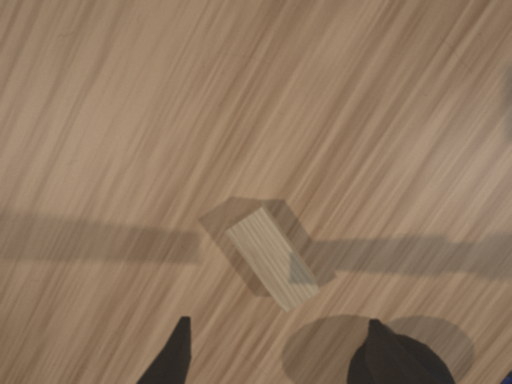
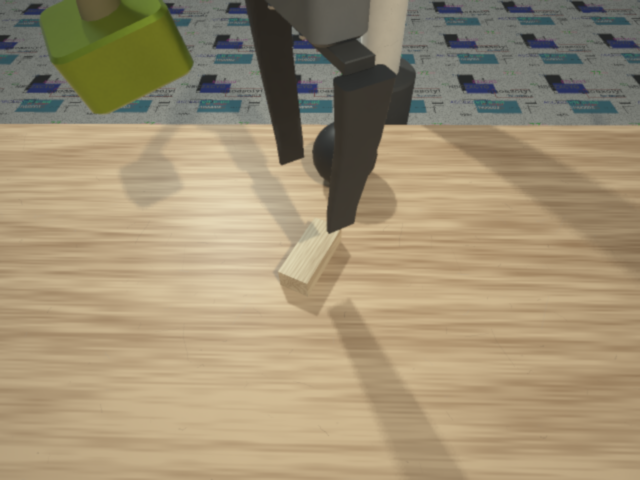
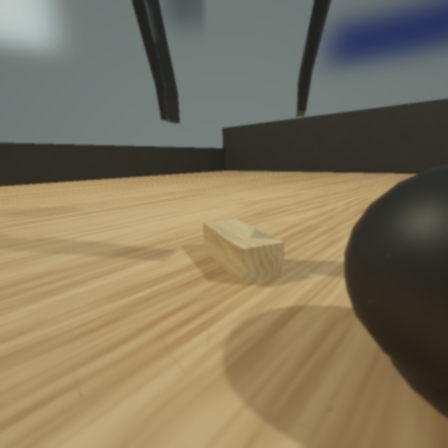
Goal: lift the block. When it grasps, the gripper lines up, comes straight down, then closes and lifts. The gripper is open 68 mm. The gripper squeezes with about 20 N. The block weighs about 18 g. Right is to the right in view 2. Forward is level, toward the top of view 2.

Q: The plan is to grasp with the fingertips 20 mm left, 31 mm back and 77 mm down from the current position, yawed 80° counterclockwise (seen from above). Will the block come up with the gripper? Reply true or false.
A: false
